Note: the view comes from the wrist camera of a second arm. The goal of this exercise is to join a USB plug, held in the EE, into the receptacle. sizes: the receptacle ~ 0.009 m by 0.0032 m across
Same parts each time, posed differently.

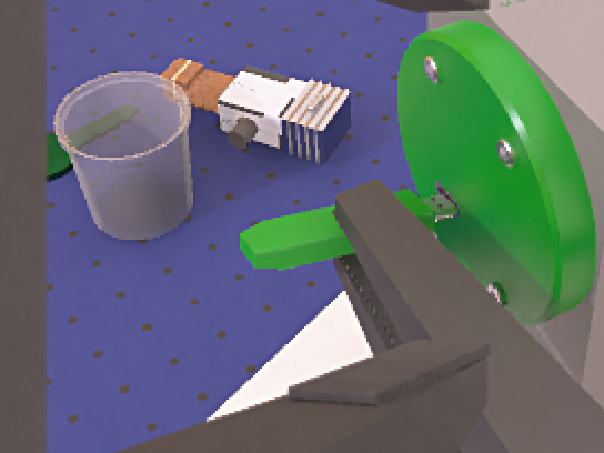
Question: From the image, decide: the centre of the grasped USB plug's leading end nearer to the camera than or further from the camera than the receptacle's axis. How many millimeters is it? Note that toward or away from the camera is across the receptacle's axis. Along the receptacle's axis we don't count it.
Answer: nearer, 1 mm
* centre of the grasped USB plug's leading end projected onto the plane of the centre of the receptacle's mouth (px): [451, 203]

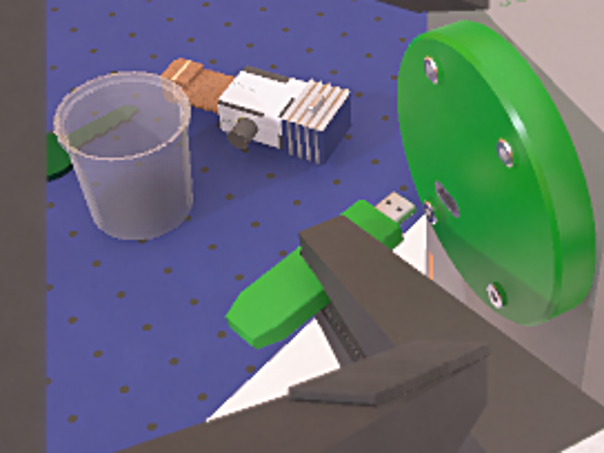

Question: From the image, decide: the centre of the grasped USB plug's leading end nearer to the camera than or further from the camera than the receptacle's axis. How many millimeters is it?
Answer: further, 3 mm
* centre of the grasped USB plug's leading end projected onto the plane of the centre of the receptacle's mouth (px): [437, 188]

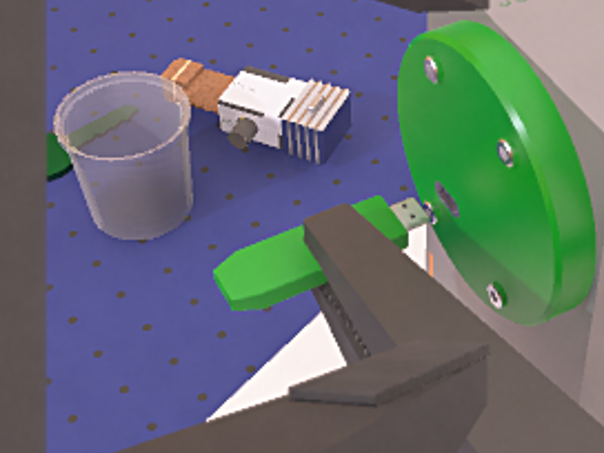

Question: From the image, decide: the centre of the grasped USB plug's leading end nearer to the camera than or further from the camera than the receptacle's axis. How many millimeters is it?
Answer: 0 mm
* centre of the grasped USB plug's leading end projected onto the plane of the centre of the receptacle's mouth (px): [447, 199]

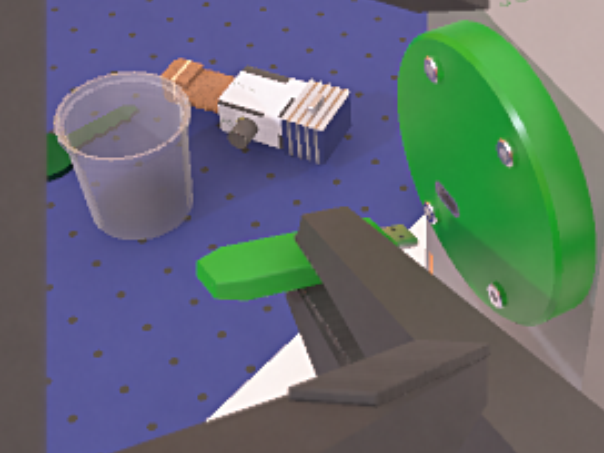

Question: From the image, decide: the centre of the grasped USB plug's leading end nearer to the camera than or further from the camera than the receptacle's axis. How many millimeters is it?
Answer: nearer, 3 mm
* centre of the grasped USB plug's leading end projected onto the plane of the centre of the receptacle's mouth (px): [458, 214]

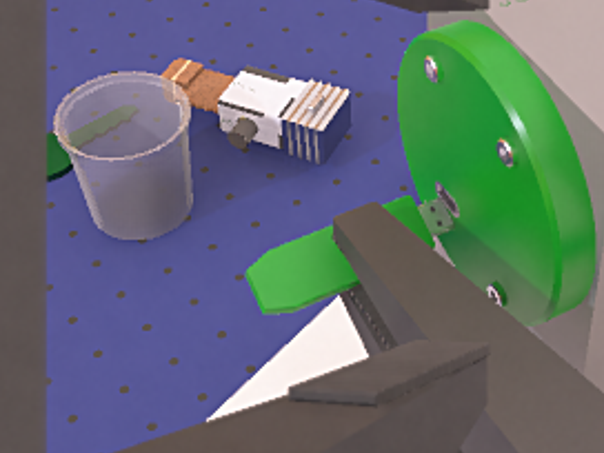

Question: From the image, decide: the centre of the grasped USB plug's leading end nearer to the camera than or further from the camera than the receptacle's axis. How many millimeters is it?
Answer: further, 3 mm
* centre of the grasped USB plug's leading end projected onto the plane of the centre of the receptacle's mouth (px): [447, 212]

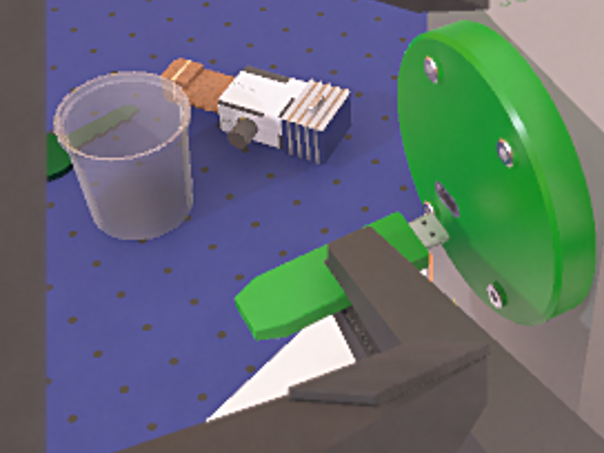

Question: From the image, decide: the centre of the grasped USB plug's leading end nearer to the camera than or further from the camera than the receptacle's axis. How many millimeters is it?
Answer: nearer, 4 mm
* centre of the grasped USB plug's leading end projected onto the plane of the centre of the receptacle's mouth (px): [461, 217]

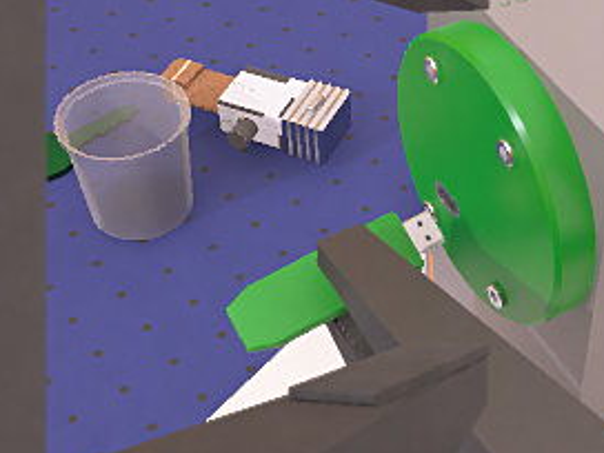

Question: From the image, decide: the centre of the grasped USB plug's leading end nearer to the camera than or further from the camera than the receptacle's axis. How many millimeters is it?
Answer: nearer, 10 mm
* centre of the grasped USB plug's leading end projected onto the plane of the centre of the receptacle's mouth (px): [470, 211]

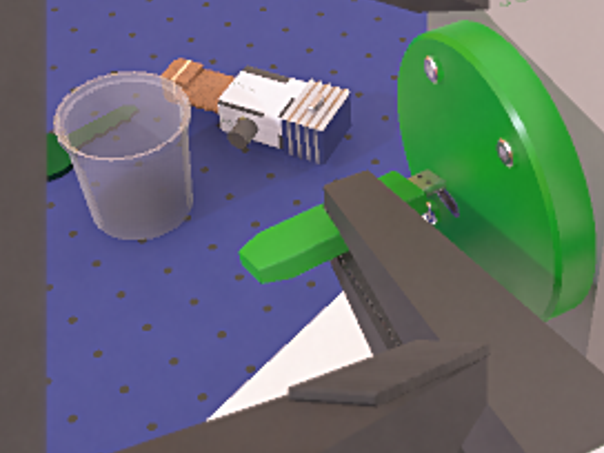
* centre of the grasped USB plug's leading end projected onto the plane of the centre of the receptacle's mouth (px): [438, 177]
